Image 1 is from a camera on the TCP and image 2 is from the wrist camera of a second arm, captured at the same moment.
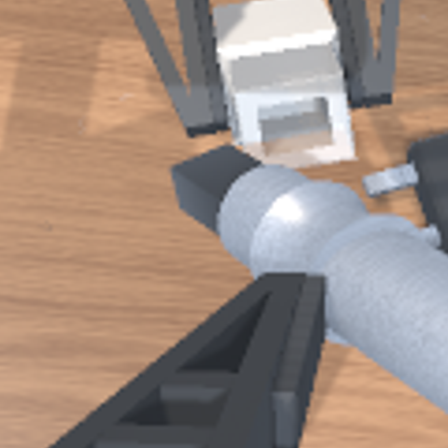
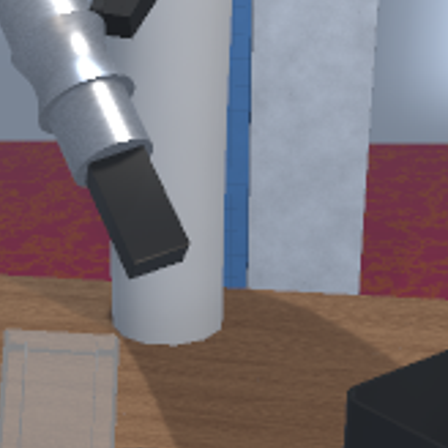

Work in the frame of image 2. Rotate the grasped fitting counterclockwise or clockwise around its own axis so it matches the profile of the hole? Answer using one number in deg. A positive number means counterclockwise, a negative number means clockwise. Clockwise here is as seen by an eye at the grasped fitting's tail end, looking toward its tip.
-4
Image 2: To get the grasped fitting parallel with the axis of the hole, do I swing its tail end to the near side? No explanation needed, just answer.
yes
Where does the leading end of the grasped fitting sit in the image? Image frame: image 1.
(202, 174)
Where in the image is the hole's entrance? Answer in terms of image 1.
(295, 126)
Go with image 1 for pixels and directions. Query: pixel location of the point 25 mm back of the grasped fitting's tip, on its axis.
(296, 234)
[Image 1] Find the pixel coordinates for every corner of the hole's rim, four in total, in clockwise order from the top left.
(256, 107), (326, 95), (334, 144), (264, 156)
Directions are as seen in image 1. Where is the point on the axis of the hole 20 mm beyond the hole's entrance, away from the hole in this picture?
(308, 172)
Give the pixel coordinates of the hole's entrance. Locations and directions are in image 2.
(61, 343)
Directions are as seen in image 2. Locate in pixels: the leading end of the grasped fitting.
(159, 262)
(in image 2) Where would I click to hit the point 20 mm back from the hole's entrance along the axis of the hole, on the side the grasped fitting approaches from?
(69, 213)
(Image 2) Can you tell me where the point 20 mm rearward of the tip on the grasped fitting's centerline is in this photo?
(107, 150)
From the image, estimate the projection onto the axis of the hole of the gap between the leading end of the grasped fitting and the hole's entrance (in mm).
13.1
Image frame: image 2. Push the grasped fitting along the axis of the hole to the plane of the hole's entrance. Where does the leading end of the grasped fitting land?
(156, 349)
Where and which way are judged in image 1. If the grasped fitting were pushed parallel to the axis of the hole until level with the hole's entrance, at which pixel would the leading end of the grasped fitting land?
(201, 144)
